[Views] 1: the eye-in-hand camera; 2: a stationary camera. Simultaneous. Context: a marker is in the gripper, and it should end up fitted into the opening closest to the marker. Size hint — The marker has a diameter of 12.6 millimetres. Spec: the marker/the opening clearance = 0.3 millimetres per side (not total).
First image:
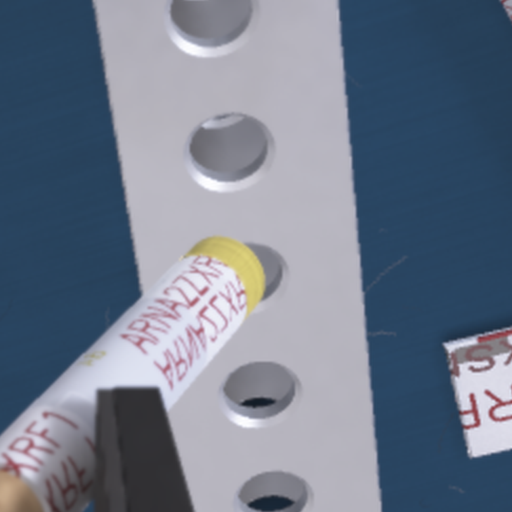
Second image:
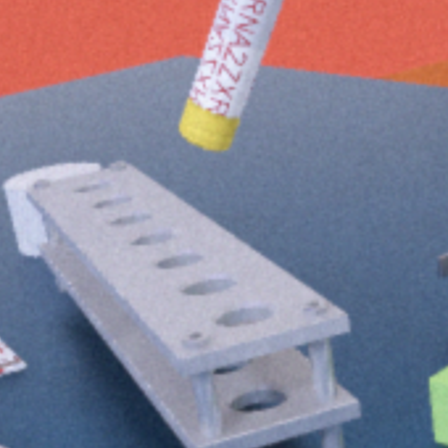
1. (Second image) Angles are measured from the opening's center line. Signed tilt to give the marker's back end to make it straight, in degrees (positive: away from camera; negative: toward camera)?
+9°
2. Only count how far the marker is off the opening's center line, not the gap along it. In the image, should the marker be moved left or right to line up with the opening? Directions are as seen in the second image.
Left
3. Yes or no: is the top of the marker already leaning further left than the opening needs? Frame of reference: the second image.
no
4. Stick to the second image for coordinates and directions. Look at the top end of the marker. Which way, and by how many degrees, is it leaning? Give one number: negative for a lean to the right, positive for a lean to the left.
-28°
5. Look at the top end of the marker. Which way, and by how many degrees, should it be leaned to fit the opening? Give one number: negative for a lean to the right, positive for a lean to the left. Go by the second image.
+28°
